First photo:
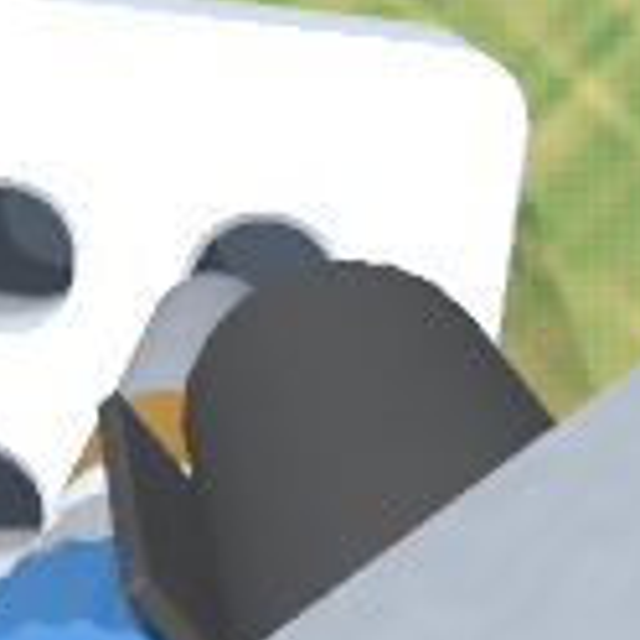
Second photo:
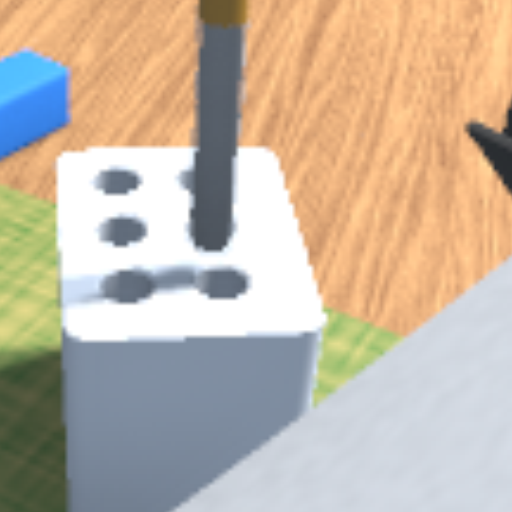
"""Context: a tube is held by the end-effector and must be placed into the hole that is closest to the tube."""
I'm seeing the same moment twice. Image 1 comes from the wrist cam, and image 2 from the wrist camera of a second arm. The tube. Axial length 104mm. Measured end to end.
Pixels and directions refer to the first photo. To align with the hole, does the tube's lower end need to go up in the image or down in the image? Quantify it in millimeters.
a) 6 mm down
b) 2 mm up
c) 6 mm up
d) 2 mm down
b
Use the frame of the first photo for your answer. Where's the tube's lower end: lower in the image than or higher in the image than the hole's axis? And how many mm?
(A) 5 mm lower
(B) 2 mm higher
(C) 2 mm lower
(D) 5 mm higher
C
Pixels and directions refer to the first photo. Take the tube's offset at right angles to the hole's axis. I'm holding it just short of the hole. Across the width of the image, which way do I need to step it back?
To the right.
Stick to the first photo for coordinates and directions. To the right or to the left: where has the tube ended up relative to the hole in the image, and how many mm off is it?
To the left, 3 mm
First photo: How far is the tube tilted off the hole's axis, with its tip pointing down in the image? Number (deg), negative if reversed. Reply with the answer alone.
0.0
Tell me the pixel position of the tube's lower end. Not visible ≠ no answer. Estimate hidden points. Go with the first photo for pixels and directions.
(212, 336)
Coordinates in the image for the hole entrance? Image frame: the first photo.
(263, 298)
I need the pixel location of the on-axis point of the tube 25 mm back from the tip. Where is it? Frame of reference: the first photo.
(194, 393)
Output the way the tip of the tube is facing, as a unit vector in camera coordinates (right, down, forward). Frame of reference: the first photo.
[0.13, -0.14, 0.98]
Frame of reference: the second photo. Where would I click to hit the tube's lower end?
(210, 244)
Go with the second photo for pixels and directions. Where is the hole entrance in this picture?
(221, 280)
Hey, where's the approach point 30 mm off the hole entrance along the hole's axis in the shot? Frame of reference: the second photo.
(229, 157)
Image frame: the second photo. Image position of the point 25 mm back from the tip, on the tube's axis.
(216, 140)
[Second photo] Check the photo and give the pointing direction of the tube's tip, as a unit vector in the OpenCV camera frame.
[0.00, 0.76, 0.64]
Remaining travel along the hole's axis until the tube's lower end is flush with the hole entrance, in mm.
7 mm
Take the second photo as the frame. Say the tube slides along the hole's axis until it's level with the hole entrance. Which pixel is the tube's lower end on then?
(208, 271)
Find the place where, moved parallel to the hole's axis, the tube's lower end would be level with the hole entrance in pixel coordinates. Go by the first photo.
(216, 322)
